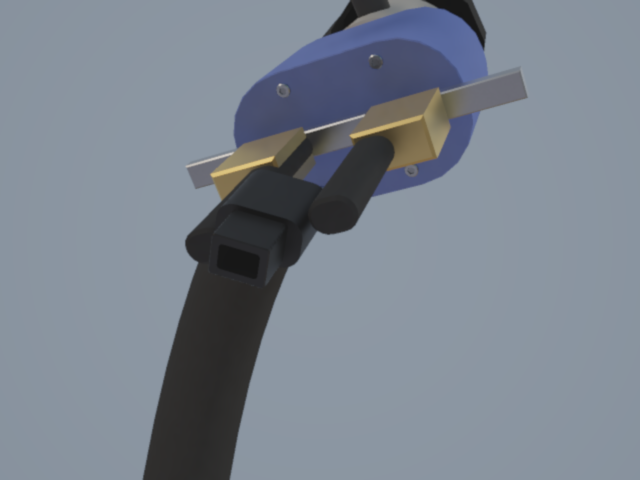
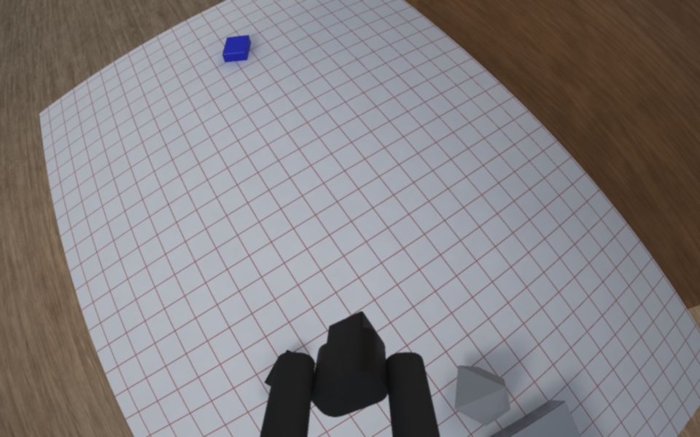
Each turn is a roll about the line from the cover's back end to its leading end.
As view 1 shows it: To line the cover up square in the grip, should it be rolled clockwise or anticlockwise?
anticlockwise
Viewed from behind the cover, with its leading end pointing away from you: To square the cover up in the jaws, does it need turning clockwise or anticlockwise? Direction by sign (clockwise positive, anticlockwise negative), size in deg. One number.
30
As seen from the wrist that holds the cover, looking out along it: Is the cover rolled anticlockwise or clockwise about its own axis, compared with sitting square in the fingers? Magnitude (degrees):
30 degrees anticlockwise
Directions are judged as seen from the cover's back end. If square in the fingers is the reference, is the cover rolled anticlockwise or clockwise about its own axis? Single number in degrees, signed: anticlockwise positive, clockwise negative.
30
